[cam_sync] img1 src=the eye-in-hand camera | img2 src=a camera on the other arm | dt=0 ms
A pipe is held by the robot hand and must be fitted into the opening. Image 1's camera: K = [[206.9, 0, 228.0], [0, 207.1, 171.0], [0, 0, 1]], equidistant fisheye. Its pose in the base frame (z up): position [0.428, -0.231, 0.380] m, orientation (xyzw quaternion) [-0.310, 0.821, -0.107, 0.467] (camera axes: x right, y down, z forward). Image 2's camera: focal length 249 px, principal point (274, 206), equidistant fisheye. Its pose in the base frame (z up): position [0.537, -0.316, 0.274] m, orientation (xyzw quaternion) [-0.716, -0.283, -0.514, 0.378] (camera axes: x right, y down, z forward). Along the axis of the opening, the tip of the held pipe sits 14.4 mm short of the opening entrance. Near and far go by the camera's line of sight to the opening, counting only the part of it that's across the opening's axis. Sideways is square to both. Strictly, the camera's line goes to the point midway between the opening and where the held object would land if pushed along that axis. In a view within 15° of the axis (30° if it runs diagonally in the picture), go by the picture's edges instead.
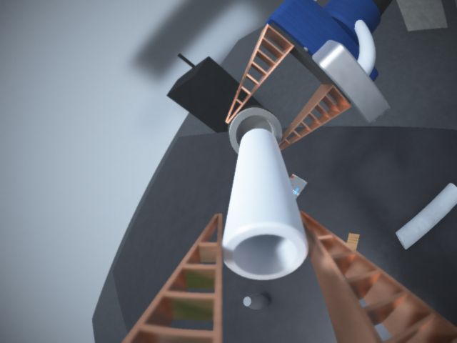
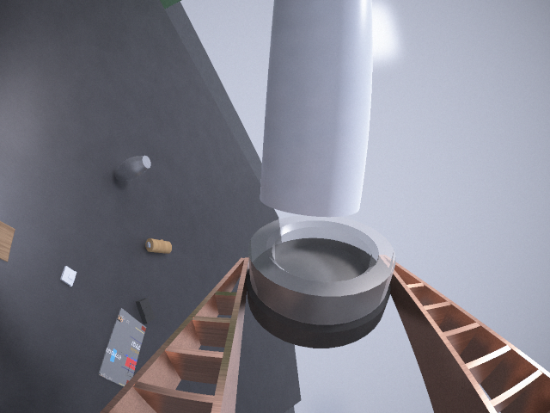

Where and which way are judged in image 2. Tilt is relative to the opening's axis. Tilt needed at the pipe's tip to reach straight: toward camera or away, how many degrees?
Away, 8°
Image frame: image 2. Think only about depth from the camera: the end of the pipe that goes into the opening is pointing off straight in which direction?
Toward the camera
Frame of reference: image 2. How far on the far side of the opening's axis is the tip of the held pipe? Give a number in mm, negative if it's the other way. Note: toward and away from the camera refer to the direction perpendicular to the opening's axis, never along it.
+4.4
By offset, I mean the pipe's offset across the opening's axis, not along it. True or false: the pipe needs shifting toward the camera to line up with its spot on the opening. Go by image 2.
True
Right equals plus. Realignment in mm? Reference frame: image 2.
5.8 mm
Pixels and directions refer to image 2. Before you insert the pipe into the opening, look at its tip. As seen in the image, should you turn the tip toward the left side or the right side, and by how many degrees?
The right side, 2 degrees
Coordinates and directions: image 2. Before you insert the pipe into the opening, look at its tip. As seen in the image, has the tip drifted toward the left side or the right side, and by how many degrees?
The left side, 2 degrees
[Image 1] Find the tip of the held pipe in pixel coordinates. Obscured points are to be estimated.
(258, 146)
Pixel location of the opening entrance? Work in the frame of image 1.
(256, 135)
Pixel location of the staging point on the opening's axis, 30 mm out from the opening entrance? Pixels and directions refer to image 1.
(261, 143)
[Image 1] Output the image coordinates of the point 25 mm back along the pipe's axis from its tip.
(259, 156)
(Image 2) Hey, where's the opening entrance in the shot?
(323, 245)
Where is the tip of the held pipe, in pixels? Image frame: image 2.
(309, 201)
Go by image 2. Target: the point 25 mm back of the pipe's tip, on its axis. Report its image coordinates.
(316, 127)
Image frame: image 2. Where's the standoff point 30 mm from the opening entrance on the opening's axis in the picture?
(330, 160)
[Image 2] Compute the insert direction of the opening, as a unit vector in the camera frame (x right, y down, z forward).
[0.00, 0.92, 0.39]
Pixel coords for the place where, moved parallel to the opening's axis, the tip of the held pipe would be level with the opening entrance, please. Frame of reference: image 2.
(307, 237)
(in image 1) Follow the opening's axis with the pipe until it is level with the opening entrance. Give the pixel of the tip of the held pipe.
(256, 142)
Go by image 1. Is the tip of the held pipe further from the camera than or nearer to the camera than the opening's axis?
further
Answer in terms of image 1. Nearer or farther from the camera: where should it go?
nearer
